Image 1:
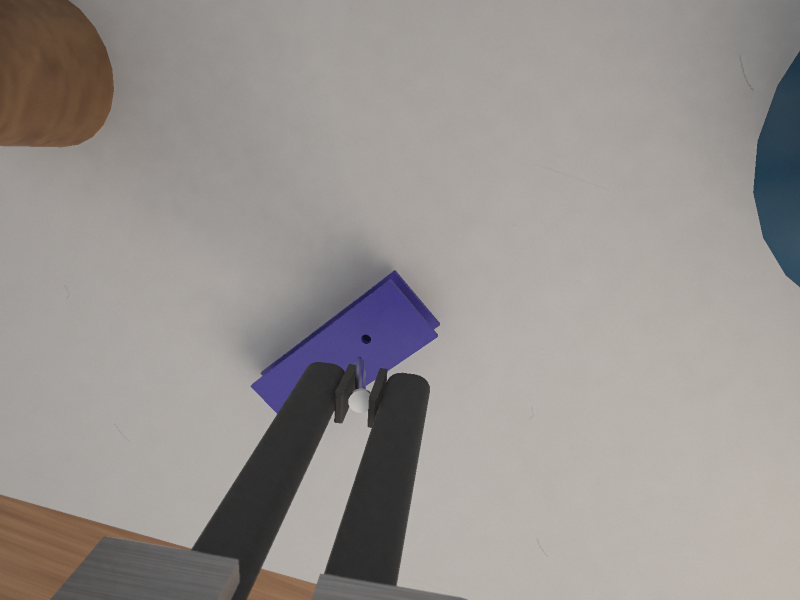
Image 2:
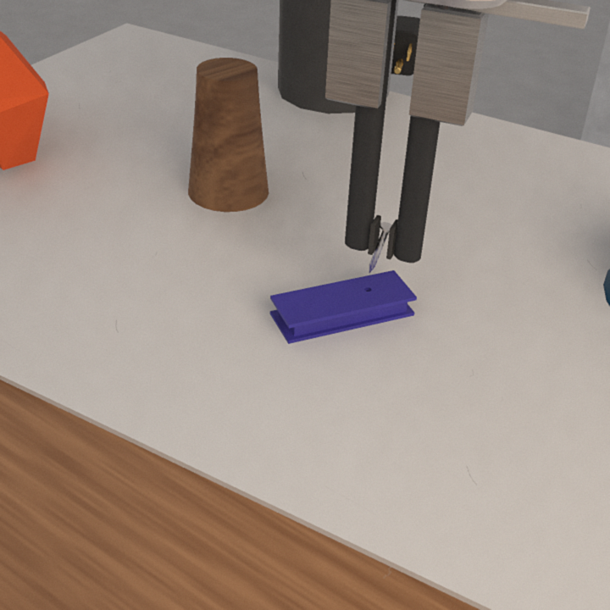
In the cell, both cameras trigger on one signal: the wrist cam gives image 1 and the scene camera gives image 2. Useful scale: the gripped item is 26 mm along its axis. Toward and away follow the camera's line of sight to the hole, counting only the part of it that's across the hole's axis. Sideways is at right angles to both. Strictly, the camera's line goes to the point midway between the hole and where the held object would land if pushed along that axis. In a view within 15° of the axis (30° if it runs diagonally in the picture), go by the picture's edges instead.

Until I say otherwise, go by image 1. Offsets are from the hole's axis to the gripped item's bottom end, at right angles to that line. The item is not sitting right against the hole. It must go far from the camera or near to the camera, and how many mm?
Near to the camera, by 1.0 mm.
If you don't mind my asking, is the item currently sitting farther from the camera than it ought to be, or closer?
farther
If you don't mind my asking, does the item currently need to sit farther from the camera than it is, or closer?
closer
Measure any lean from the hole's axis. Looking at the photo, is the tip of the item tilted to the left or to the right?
To the left.
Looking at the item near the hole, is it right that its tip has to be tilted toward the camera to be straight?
Yes
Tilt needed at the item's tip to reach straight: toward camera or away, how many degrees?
Toward, 7°
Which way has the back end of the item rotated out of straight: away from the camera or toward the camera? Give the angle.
Toward the camera, 7°
